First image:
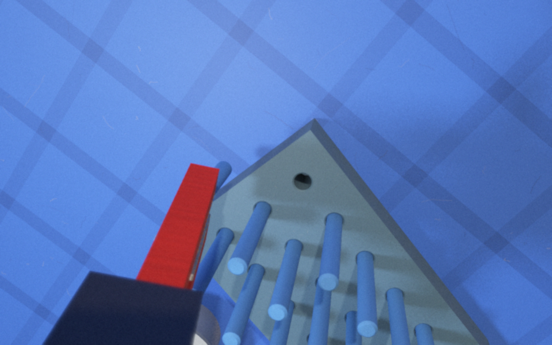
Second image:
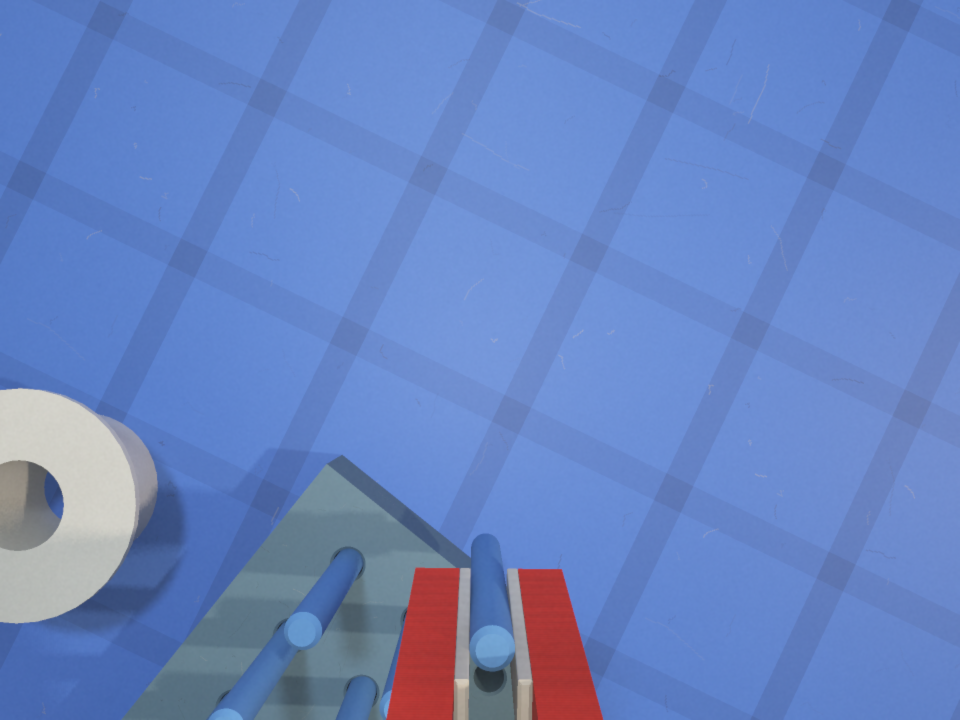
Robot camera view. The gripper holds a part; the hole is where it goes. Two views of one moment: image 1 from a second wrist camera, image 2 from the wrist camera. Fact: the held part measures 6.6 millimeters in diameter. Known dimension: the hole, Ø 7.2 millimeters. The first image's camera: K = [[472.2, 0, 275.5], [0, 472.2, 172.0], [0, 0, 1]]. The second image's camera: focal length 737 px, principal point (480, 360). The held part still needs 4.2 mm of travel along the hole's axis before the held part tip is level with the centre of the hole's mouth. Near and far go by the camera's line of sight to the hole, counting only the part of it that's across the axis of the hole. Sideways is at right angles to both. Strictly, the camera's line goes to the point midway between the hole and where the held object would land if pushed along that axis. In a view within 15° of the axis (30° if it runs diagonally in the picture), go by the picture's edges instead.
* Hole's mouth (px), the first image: (302, 182)
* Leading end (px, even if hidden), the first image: (224, 168)
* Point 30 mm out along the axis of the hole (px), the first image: (293, 213)
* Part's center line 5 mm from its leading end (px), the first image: (221, 172)
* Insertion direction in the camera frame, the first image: [0.16, -0.33, 0.93]
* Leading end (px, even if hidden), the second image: (485, 546)
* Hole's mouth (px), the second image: (488, 678)
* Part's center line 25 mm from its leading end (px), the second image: (487, 576)
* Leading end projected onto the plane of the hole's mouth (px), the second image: (485, 542)
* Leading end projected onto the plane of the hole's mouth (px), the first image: (227, 164)
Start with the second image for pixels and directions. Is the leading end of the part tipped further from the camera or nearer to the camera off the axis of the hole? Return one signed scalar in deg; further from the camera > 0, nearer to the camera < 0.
0
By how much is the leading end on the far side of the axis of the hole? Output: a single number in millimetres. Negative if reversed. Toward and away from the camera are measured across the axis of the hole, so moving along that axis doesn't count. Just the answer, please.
-31.7
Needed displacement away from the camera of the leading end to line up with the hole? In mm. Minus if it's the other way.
31.7
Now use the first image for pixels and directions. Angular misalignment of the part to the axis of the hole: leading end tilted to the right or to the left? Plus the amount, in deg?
0°
